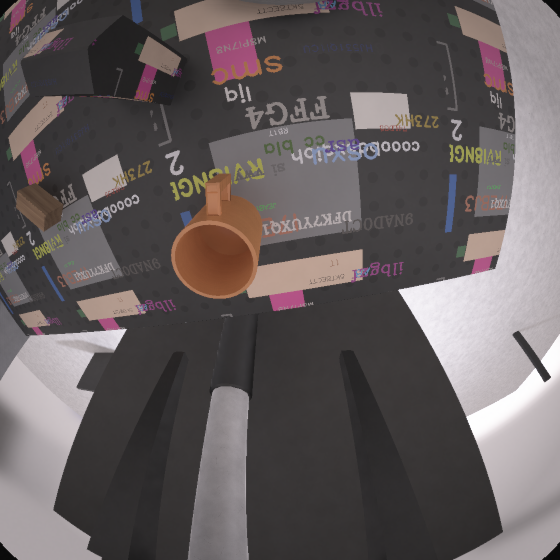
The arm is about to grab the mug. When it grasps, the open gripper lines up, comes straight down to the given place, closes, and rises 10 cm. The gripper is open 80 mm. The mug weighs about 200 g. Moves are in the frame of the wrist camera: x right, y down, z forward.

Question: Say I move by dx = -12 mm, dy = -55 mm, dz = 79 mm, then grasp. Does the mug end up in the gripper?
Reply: No.

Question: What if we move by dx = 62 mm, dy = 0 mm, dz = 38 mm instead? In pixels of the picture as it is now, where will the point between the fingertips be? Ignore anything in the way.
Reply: (357, 337)

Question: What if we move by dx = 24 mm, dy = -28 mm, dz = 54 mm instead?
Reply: (300, 294)

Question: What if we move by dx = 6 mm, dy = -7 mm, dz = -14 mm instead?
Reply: (273, 352)

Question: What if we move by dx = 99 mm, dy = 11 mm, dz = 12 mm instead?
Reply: (421, 358)
